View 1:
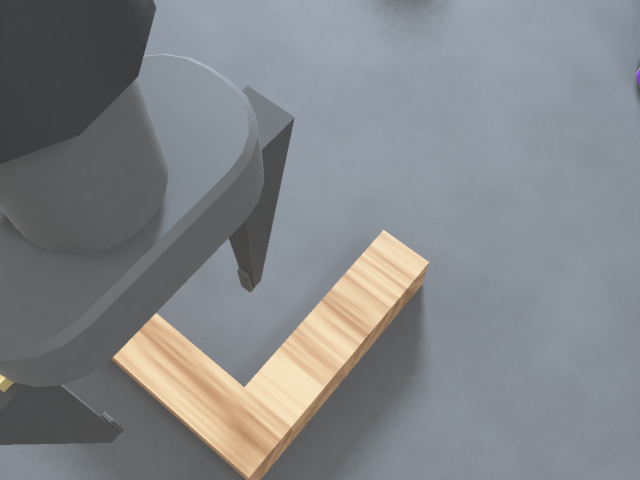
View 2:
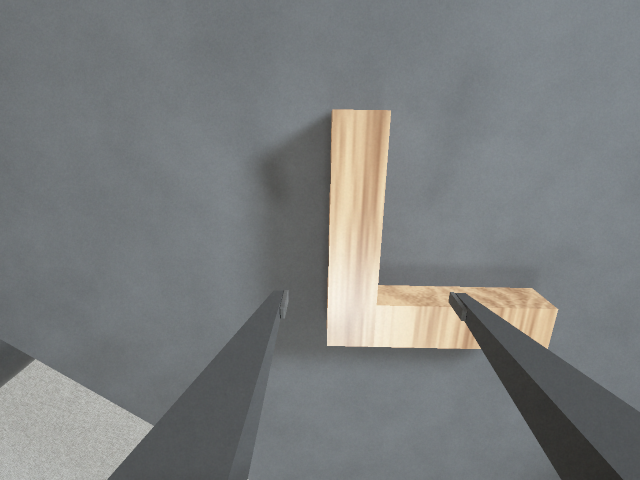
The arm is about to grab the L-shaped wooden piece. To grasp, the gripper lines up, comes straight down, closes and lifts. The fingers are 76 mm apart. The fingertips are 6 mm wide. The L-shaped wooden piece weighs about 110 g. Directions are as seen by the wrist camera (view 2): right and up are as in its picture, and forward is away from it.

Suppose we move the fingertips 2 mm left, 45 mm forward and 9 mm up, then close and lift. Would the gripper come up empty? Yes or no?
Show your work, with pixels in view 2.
Open fingertips: (292, 267) and (418, 269)
Their height above the table: 10 mm
Way in: clear.
The fingers overlap it by 17 mm from their tips.
Width at the pads: 27 mm
Once gripped, the pads press on it head-on.
Weight: about 110 g
Center of mass: (400, 271), 28 mm horizontally from the middle of where it's gripped
The pads can hold that.
Answer: No
